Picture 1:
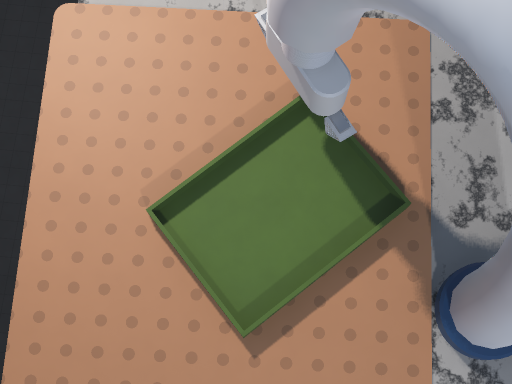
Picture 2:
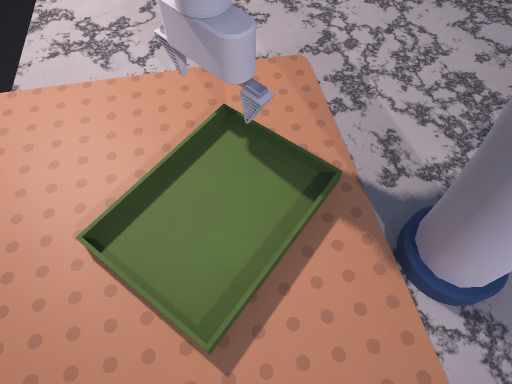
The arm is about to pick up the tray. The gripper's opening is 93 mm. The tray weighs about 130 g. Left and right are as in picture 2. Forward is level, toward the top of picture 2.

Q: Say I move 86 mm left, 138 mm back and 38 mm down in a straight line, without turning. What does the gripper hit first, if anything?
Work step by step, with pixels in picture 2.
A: Path of the gripper's tip: (214, 97) to (115, 235)
Height above the table: 47 mm to 9 mm
Nothing is in the way.
Answer: Nothing
